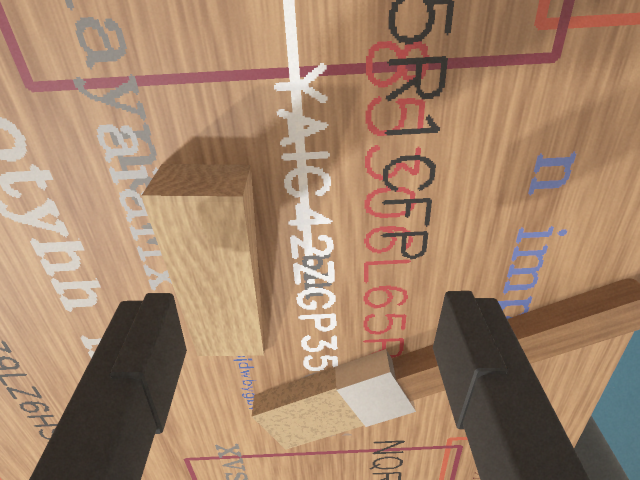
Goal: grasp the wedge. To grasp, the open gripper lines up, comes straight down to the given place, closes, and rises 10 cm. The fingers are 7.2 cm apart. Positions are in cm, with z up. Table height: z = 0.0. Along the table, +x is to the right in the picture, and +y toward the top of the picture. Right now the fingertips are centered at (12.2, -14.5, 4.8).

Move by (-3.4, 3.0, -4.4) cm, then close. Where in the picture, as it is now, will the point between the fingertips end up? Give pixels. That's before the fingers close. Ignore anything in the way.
(203, 158)

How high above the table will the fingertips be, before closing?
0.4 cm

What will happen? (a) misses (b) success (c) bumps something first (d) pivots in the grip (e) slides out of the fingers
b

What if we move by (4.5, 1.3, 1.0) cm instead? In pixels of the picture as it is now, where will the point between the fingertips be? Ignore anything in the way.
(490, 311)

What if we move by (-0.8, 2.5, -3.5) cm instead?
(283, 182)

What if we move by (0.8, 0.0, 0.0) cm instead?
(338, 321)
